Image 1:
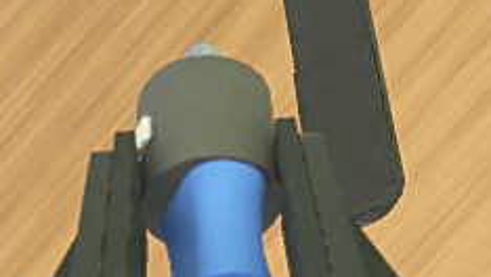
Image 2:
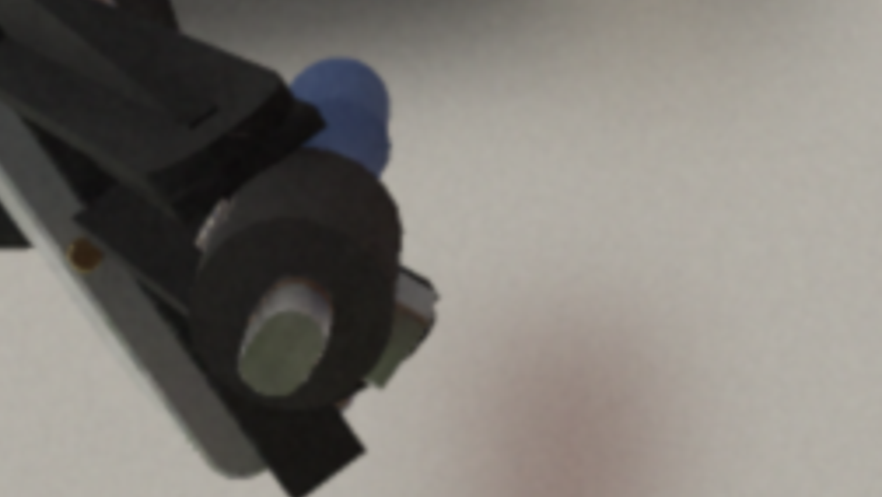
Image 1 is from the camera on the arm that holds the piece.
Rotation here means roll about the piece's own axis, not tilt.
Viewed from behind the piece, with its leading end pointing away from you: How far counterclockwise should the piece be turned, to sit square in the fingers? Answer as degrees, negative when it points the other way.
26.3
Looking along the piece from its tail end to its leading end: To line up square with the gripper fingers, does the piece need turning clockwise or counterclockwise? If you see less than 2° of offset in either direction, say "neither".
counterclockwise
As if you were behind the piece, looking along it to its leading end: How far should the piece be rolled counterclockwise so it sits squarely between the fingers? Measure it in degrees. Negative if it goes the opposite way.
26.3
